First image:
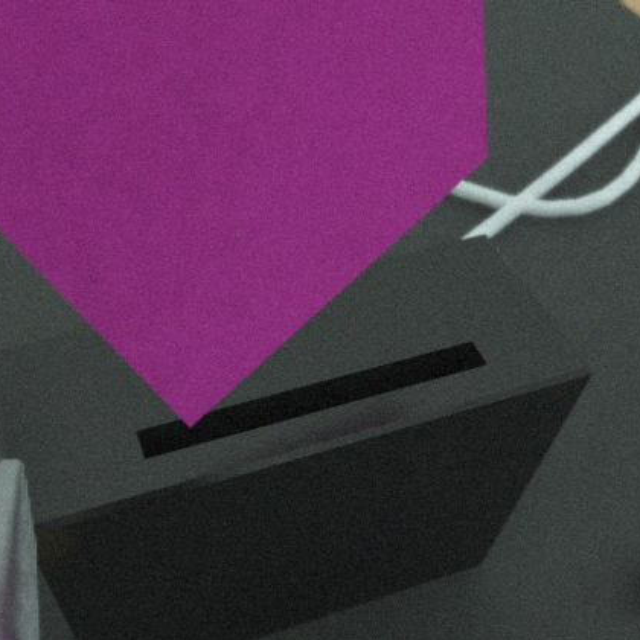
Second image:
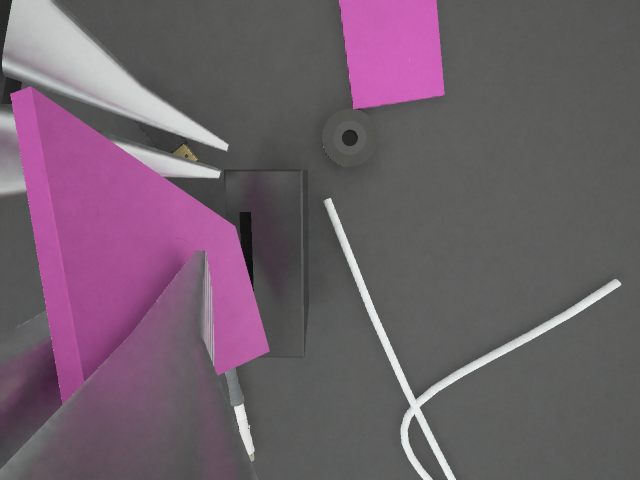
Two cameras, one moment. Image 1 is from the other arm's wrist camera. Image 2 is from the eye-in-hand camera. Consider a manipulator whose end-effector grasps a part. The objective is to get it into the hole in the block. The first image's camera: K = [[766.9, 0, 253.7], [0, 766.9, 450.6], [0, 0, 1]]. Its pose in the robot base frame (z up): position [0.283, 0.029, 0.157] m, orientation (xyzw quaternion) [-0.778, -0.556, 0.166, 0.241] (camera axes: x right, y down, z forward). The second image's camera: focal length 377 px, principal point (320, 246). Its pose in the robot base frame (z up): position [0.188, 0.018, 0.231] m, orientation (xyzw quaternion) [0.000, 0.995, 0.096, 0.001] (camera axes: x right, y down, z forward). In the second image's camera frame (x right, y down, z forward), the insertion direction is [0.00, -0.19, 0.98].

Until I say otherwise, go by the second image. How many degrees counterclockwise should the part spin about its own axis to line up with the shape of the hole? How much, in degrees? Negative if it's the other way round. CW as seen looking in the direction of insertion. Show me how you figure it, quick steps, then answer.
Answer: Across its tip, its midline runs from (231, 227) to (265, 352)
Matched to the hole, that would run from (251, 224) to (244, 355)
So it's rolled about 19° counterclockwise
Final answer: -19

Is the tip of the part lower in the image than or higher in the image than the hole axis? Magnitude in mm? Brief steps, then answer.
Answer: Tip at (248, 288), hole at (247, 271)
Gap along the axis ≈ 18.4 mm
Pushed straight in, it lands at (255, 275)
Its miss has a component of 3.9 px down in the image
Scale that way ≈ 2.16 px/mm
Offset = 3.9 / 2.16 = 1.8 mm
Final answer: Lower, 1.8 mm

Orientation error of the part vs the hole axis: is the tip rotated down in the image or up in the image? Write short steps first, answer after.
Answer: Tip at (248, 288)
50 mm back along its center line: (195, 277)
If it were straight, that would be at (212, 343)
The difference has a component of 61.8 px up in the image
At about 3.51 px/mm, that's 61.8 / 3.51 = 17.6 mm
Its tail end leans asin(17.6 / 50) = 21° that way, so its tip points down in the image
Final answer: Down

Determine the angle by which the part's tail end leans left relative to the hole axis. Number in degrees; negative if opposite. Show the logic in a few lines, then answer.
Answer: Tip at (248, 288)
50 mm back along its center line: (195, 277)
If it were straight, that would be at (212, 343)
The difference has a component of 17.5 px left
At about 3.69 px/mm, that's 17.5 / 3.69 = 4.7 mm
Its tail end leans asin(4.7 / 50) = 5° that way, so its tip points right
Final answer: +5

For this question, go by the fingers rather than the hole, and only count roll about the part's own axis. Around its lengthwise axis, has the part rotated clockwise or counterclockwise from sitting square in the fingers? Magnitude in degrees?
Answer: Counterclockwise, 18 degrees
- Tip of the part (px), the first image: (331, 285)
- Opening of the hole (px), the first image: (317, 396)
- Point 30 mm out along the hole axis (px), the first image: (338, 235)
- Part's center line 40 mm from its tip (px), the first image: (234, 26)
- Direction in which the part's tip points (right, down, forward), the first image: [0.29, 0.35, 0.89]
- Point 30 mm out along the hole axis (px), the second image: (231, 292)
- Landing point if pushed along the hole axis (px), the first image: (319, 375)

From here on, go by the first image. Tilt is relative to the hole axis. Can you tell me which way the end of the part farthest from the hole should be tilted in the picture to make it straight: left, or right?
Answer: Right
